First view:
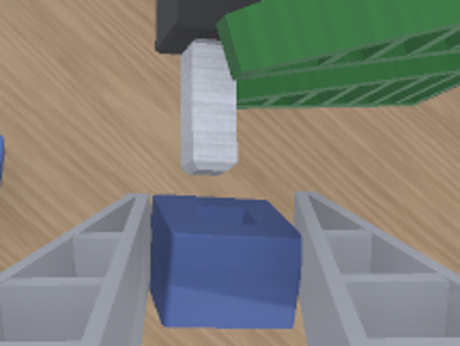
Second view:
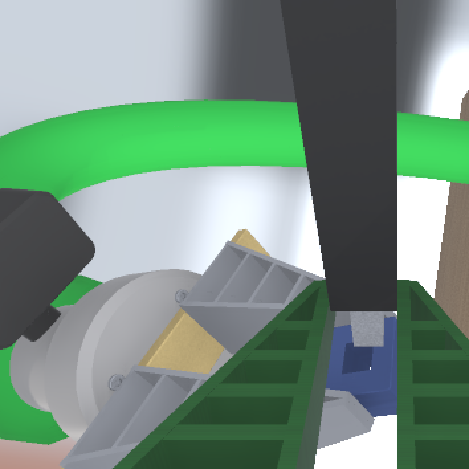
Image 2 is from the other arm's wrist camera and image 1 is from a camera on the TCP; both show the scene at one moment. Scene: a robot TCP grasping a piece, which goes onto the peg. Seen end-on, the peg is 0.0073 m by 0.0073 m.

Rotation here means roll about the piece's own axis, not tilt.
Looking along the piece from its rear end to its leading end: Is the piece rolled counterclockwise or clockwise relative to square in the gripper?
clockwise

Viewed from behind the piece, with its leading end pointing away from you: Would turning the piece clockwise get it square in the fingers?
no

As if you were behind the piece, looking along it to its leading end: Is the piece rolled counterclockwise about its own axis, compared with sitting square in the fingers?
no

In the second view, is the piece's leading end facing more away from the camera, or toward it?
toward
